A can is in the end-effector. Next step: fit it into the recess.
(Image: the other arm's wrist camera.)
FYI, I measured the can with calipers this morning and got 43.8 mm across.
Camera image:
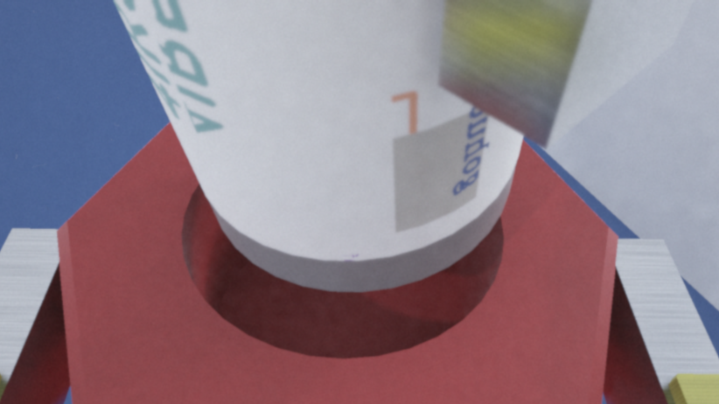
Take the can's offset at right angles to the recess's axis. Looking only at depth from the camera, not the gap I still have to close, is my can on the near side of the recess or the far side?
It's on the far side.
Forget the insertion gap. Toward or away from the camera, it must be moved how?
Toward the camera
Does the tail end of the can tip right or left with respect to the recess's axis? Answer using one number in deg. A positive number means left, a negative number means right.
6.2
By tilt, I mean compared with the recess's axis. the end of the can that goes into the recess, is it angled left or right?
right
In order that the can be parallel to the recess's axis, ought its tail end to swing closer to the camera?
no
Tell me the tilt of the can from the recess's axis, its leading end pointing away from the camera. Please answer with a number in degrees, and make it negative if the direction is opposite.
5.7
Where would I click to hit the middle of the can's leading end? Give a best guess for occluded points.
(359, 171)
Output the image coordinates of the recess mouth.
(343, 215)
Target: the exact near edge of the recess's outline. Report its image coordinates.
(337, 358)
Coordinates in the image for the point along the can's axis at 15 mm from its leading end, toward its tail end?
(350, 92)
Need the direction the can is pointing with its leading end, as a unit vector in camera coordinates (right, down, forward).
[0.08, 0.58, 0.81]
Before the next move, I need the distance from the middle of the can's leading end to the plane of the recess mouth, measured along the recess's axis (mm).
7.6
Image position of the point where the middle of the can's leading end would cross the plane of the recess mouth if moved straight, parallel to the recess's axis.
(357, 206)
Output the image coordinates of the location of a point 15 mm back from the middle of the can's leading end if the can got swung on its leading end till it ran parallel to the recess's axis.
(363, 84)
